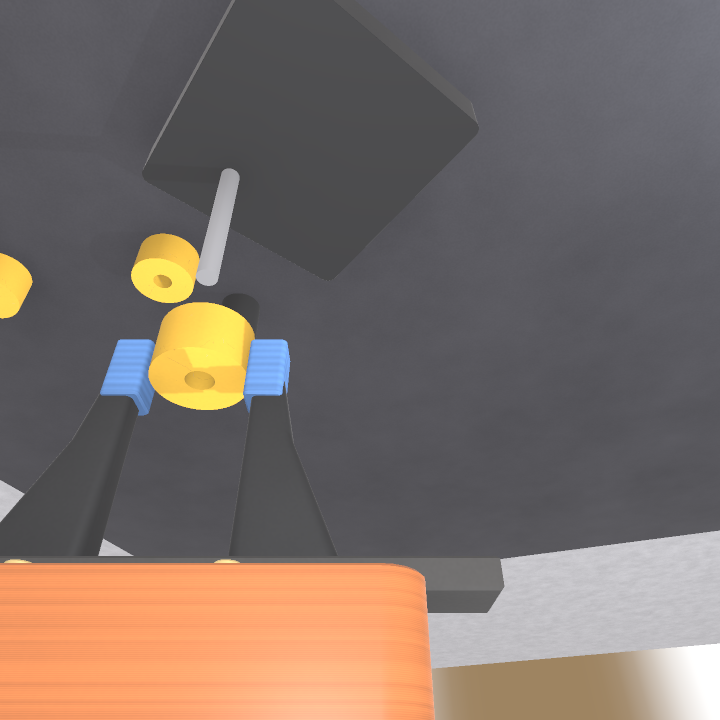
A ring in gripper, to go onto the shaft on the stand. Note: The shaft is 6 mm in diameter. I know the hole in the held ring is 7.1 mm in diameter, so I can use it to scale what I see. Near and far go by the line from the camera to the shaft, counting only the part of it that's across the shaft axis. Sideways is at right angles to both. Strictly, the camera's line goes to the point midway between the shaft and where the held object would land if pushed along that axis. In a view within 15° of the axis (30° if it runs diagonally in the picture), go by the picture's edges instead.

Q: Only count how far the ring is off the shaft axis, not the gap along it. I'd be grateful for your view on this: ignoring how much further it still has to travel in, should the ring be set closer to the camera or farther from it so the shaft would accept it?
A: closer

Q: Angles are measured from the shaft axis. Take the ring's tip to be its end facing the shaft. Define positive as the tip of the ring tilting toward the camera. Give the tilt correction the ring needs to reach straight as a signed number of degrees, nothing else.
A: 2

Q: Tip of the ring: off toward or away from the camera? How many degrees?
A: Away, 2°

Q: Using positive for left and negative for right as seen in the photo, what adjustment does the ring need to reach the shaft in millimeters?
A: +3.6 mm

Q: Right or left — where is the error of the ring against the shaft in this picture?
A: Right
